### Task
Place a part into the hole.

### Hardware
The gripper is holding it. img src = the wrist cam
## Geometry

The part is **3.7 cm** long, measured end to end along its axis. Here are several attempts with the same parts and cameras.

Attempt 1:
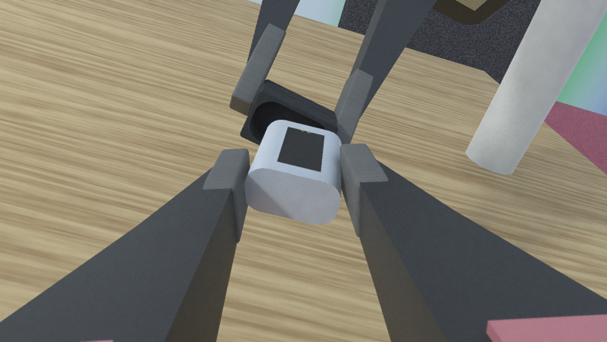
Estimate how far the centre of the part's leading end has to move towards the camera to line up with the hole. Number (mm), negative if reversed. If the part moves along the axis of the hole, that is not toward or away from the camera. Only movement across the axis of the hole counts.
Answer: 1.7
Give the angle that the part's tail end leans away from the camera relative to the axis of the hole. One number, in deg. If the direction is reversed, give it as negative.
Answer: 6
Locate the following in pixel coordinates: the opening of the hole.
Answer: (288, 132)
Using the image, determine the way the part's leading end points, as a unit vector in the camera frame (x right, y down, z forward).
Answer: [0.09, -0.47, 0.88]

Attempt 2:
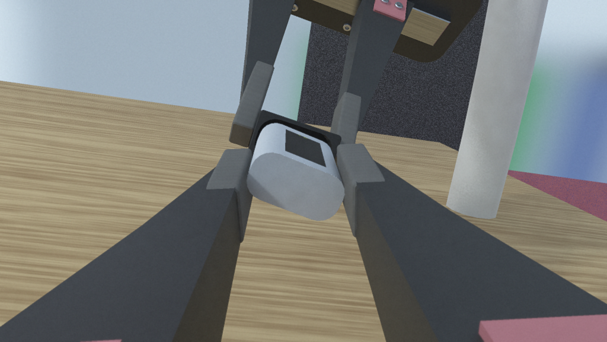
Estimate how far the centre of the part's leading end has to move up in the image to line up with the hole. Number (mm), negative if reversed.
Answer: 0.8
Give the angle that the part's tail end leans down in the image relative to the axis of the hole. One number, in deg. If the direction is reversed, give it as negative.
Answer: 11
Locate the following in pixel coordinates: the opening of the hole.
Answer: (294, 147)
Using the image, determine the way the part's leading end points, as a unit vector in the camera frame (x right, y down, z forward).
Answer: [-0.03, -0.33, 0.94]

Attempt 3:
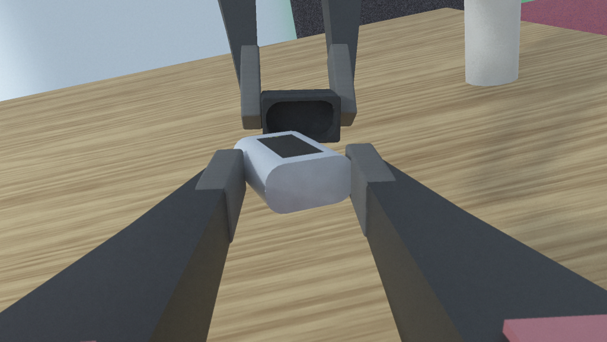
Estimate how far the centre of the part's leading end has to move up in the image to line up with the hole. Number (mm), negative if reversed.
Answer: 6.7
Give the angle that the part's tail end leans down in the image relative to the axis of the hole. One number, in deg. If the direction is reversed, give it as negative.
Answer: -1
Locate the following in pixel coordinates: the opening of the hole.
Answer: (301, 121)
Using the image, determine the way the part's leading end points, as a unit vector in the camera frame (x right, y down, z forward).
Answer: [-0.39, -0.28, 0.88]

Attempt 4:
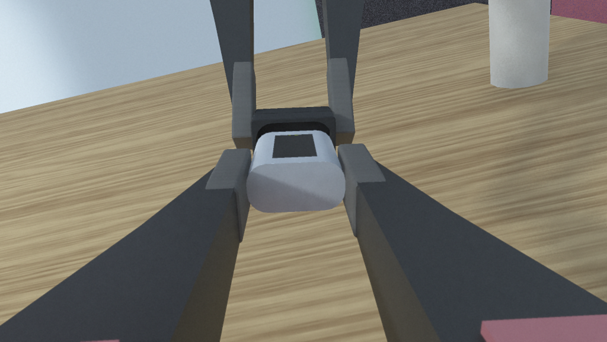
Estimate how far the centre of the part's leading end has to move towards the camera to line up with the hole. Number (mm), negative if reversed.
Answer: 0.0
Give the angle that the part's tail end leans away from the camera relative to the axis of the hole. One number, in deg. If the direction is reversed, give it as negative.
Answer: 0
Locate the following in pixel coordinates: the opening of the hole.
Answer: (294, 143)
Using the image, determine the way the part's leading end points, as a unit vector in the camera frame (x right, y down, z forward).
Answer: [-0.03, -0.33, 0.94]

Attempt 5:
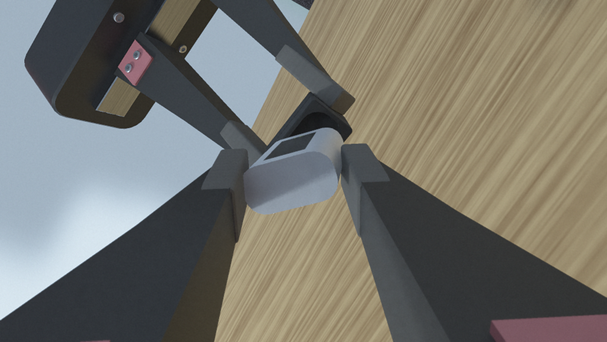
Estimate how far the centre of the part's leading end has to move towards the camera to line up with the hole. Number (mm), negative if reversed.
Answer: -0.4
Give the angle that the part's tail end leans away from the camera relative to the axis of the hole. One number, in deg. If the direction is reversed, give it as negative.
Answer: -4
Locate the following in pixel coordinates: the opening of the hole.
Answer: (307, 148)
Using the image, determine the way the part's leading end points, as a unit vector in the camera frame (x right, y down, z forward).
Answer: [0.15, -0.28, 0.95]

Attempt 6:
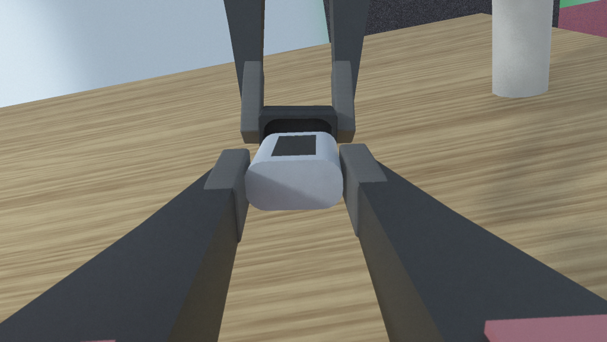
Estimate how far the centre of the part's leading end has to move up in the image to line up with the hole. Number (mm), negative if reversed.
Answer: -0.4
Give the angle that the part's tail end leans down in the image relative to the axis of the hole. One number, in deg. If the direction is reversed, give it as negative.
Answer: -1
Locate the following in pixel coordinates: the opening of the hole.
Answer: (298, 138)
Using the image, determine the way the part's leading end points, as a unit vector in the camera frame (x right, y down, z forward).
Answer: [0.03, -0.30, 0.95]

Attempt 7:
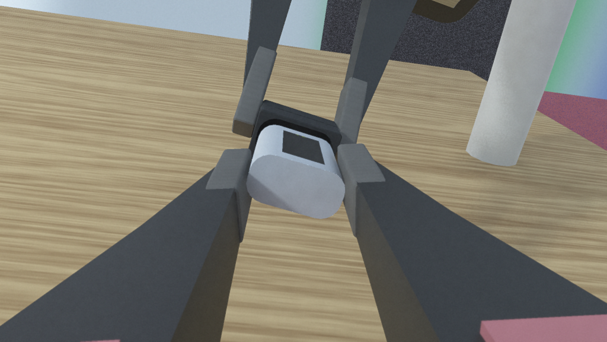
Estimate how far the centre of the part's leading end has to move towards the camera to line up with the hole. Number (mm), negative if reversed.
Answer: -0.1
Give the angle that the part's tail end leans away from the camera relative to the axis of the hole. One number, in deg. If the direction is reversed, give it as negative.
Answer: 0
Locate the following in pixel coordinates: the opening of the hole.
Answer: (294, 146)
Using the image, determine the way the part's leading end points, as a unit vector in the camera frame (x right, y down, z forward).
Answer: [-0.03, -0.33, 0.94]

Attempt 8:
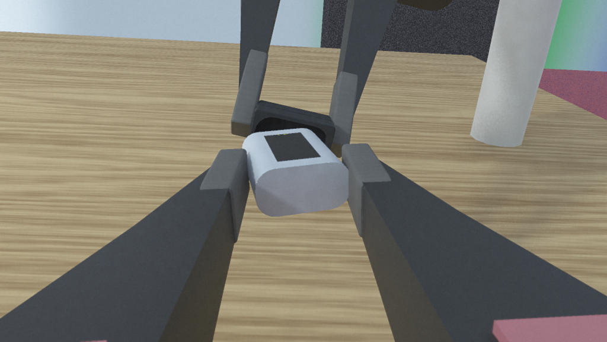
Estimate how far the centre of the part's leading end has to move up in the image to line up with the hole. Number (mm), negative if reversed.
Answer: -1.0
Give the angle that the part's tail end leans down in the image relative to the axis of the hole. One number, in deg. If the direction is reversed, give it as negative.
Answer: 2
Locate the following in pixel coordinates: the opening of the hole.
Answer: (290, 142)
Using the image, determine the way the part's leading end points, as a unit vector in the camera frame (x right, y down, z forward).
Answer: [-0.23, -0.36, 0.91]
